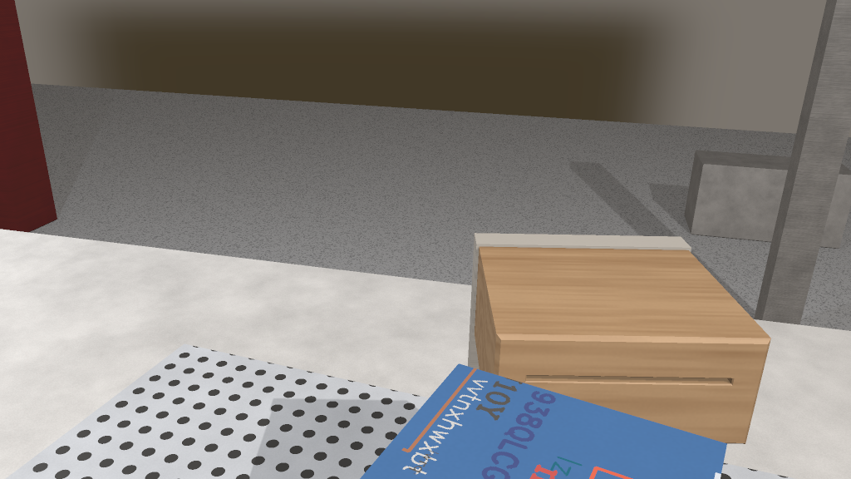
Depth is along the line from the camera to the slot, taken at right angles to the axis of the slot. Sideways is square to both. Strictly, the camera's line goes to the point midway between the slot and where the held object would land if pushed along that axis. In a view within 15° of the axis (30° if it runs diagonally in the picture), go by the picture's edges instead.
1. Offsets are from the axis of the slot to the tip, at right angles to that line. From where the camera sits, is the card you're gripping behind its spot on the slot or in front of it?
In front
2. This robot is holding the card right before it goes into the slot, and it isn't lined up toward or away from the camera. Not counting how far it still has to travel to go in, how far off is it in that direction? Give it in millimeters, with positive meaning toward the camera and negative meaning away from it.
+29.4 mm
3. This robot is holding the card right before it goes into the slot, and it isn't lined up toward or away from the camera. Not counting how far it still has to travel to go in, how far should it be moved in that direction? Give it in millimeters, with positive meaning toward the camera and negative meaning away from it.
-29.4 mm
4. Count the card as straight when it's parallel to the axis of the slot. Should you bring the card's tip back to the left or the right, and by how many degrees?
The left, 26.7°
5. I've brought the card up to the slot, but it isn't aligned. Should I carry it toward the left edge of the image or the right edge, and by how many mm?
The right edge, 11.9 mm
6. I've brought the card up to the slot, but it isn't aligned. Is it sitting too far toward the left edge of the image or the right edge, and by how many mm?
The left edge, 11.9 mm
